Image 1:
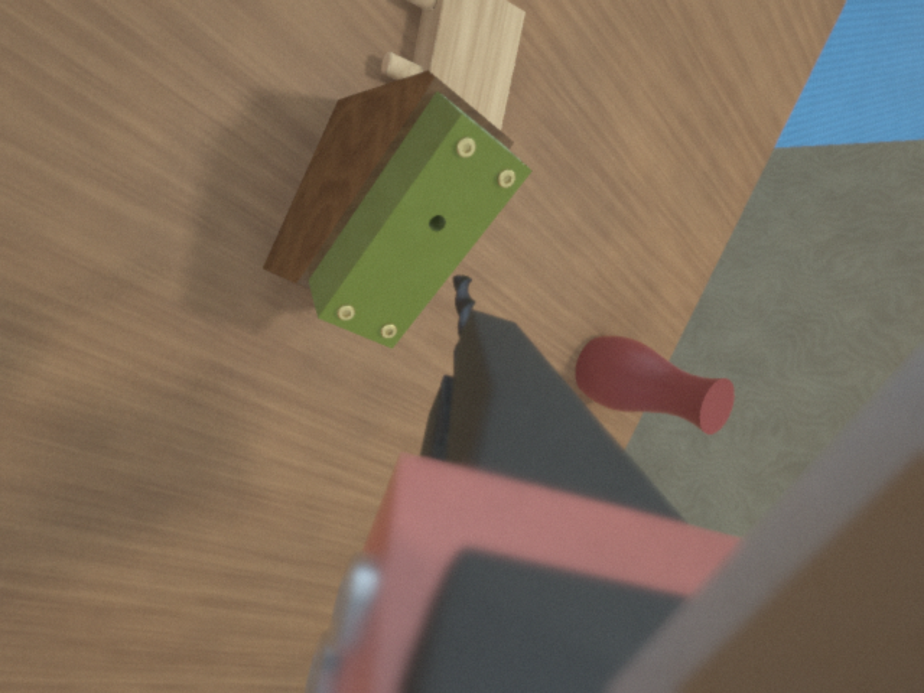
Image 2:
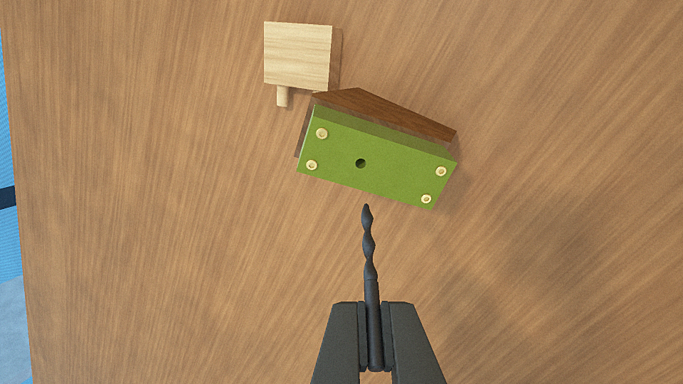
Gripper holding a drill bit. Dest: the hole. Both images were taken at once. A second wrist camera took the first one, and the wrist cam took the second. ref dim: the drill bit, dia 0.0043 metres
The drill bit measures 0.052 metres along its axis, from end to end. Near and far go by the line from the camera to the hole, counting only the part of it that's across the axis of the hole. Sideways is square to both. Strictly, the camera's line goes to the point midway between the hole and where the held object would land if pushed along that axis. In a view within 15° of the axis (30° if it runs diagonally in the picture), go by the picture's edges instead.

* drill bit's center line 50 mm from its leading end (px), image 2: (375,359)
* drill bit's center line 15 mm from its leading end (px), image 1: (466,310)
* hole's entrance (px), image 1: (437,223)
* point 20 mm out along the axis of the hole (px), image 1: (462,261)

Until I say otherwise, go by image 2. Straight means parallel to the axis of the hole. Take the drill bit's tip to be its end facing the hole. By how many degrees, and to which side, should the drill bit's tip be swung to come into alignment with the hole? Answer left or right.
5 degrees, left

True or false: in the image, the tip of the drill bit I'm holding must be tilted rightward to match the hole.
False
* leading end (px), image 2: (366,207)
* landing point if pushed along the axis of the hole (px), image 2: (359,171)

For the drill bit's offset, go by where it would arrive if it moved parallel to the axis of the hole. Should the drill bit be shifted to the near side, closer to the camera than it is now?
Yes

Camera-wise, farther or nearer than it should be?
Farther
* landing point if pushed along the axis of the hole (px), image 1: (424,220)
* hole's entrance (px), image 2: (360,163)

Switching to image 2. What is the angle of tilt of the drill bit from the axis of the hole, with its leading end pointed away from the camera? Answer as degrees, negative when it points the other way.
-17
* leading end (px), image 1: (462,279)
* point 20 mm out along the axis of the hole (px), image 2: (365,185)

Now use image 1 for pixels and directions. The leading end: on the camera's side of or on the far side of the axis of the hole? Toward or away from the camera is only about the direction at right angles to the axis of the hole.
camera's side

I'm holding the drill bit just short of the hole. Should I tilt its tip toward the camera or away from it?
Toward the camera.

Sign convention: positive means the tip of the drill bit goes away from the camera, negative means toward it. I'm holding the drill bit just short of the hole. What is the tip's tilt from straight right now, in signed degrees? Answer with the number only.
15

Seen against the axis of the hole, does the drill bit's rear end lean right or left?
left

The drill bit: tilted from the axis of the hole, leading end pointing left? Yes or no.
no
